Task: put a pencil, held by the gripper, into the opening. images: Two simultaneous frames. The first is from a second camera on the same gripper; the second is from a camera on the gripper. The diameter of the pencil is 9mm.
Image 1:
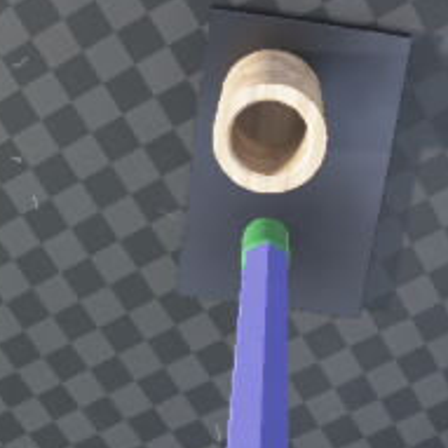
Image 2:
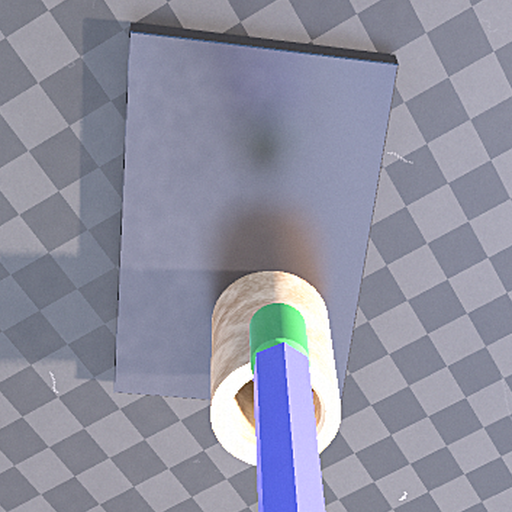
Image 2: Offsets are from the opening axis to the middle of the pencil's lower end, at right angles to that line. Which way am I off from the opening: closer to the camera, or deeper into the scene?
Closer to the camera.

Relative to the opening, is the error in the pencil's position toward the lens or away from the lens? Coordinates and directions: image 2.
Toward the lens

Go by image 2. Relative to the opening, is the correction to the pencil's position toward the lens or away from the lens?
Away from the lens

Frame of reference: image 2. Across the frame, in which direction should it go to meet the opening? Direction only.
left

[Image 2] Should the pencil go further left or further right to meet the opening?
left
